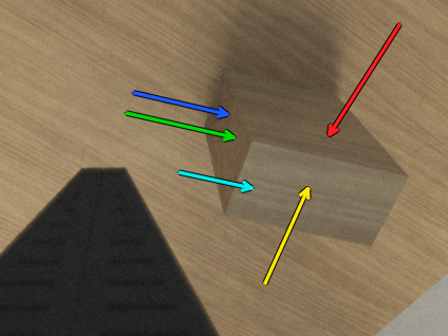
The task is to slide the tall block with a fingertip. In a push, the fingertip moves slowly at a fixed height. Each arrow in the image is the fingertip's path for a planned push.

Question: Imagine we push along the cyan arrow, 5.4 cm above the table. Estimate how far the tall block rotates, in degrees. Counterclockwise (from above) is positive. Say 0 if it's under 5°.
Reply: 20
